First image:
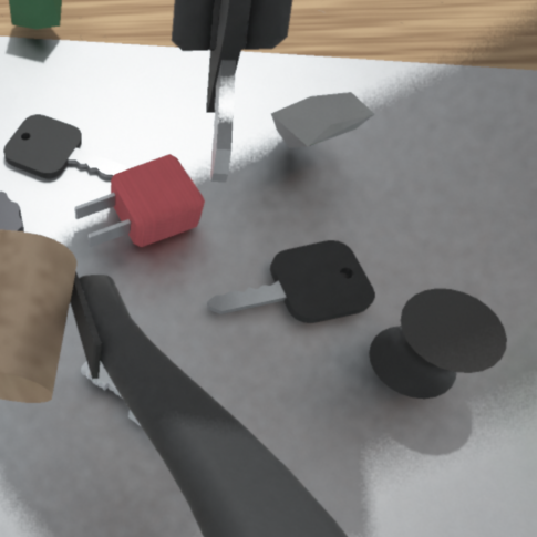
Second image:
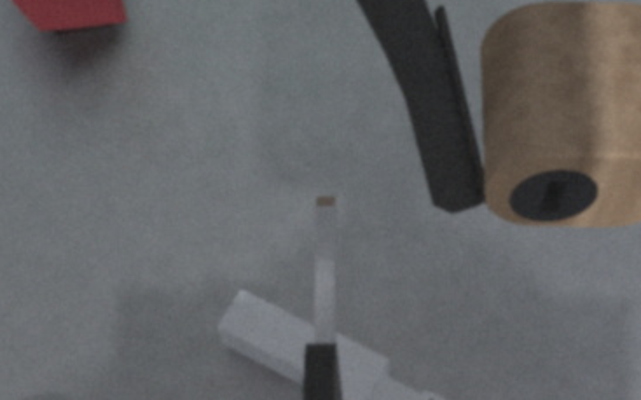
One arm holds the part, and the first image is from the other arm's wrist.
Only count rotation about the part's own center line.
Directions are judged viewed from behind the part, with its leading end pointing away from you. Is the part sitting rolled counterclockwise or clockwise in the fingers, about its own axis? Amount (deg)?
counterclockwise, 3.4°
